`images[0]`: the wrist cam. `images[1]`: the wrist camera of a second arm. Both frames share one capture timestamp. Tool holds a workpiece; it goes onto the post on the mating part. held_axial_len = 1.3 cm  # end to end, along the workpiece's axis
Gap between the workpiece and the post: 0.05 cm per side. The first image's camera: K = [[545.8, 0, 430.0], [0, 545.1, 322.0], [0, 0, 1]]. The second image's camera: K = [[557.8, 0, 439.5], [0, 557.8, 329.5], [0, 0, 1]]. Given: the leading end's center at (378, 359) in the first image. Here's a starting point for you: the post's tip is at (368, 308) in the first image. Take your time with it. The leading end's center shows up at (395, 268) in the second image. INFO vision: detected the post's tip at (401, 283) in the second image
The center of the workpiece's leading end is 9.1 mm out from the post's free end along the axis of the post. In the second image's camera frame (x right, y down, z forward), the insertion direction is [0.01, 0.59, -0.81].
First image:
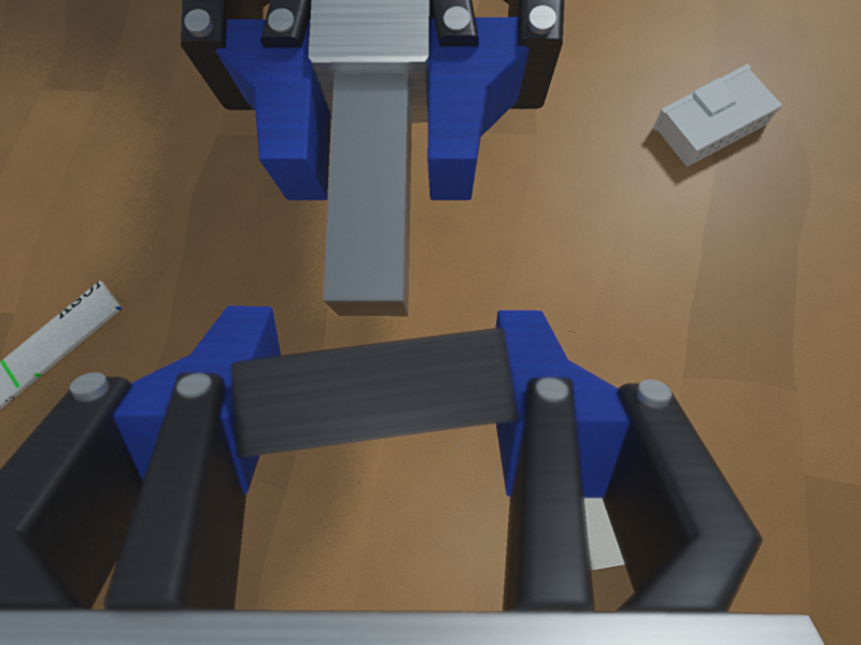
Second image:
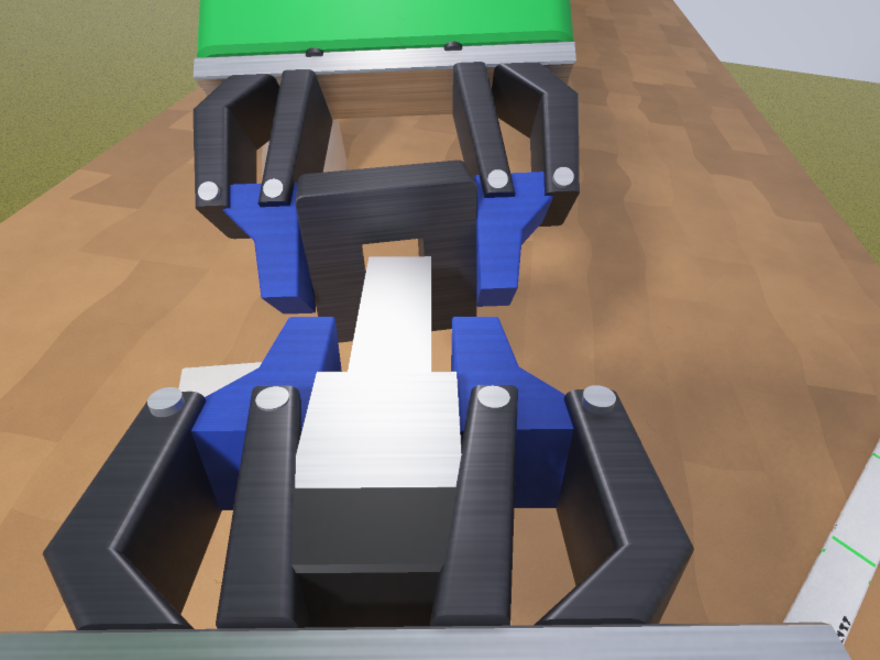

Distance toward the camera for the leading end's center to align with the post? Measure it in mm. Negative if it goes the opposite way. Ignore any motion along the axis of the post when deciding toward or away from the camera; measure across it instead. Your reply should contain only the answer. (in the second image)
+2
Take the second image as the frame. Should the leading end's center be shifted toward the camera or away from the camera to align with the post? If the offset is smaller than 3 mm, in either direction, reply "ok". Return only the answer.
ok
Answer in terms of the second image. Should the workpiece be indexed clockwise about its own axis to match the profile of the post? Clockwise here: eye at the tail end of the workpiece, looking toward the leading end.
No
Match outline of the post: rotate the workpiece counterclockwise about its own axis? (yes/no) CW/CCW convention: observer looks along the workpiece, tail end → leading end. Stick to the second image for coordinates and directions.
Yes
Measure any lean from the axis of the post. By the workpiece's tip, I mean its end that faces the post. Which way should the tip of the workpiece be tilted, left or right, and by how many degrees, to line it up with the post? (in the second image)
Left, 8 degrees
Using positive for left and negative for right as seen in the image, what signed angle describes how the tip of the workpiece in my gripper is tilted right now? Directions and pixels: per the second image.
-8°
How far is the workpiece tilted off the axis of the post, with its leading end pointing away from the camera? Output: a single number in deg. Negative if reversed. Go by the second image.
-1
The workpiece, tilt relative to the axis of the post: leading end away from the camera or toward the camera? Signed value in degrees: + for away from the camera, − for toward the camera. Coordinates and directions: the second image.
-1
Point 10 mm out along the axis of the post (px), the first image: (366, 364)
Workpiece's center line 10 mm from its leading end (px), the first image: (384, 415)
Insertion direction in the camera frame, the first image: [0.01, -0.98, 0.18]
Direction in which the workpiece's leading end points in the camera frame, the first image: [-0.13, -0.98, 0.18]
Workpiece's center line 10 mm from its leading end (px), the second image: (391, 249)
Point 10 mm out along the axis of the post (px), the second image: (402, 261)
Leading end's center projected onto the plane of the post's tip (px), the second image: (392, 288)
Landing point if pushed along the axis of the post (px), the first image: (379, 310)
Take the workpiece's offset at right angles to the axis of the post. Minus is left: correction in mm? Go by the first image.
-2 mm
